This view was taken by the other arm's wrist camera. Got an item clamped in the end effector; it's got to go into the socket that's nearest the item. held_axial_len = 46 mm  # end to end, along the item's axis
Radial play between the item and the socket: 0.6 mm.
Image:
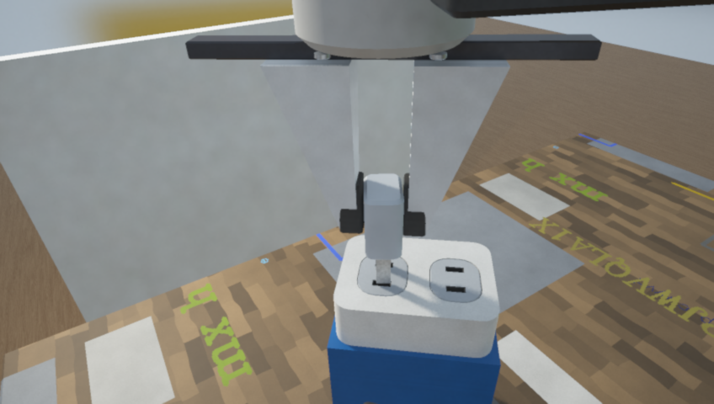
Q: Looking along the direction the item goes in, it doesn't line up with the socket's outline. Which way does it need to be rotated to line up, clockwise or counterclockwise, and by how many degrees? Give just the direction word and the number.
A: clockwise 7.6
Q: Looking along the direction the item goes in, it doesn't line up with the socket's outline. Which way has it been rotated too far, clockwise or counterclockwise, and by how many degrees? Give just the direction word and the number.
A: counterclockwise 7.6
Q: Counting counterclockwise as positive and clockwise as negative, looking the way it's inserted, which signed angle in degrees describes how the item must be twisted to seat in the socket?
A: -7.6°
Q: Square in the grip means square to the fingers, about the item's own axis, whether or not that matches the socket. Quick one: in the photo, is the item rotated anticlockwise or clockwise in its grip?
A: It's rotated anticlockwise in its grip.
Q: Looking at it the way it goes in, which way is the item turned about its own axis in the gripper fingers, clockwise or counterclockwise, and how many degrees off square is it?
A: 6.0° counterclockwise
